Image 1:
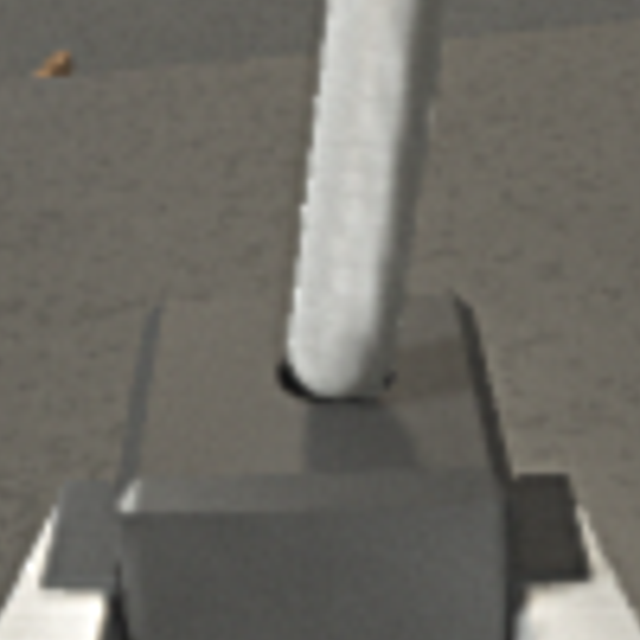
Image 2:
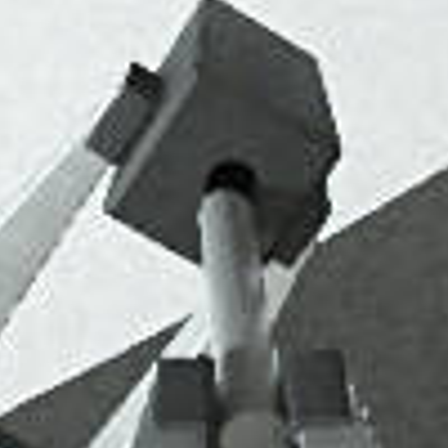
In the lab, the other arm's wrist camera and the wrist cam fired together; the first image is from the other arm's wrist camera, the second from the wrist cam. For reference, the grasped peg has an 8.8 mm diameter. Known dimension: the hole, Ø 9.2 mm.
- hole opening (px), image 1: (334, 372)
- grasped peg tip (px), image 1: (337, 389)
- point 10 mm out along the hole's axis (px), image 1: (332, 267)
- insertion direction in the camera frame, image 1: [0.02, 0.97, 0.25]
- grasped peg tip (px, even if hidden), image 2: (224, 203)
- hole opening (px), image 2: (233, 187)
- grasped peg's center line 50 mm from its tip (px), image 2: (248, 382)
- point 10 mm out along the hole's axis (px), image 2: (233, 209)
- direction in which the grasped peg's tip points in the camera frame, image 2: [-0.10, -0.27, 0.96]
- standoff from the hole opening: 0.3 mm
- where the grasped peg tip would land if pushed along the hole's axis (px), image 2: (224, 202)
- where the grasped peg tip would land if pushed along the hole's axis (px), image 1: (337, 392)

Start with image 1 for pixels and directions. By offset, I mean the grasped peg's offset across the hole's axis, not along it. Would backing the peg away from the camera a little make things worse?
No

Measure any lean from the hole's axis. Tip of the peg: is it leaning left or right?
Left.

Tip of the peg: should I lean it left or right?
Right.

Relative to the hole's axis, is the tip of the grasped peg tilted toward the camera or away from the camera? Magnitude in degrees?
away, 3.3°
